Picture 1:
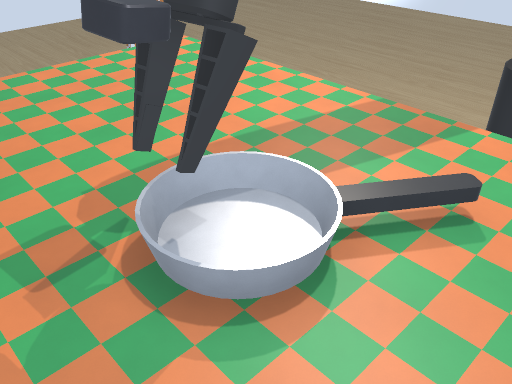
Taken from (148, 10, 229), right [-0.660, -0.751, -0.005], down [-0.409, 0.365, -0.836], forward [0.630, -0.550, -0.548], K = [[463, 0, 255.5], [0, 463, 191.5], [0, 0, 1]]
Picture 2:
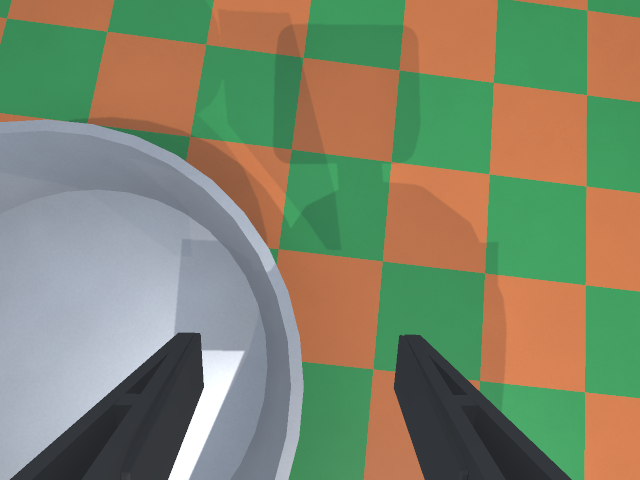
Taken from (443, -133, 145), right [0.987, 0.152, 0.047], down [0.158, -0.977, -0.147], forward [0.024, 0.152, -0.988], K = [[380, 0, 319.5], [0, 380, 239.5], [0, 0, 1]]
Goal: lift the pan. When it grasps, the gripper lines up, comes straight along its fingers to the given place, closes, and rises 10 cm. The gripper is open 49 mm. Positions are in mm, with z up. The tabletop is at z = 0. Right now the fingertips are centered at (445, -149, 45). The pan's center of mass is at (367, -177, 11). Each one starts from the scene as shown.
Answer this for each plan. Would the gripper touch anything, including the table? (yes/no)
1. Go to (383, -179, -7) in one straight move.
yes
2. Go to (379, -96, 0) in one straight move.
yes
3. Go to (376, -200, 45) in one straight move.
no
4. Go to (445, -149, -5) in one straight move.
yes
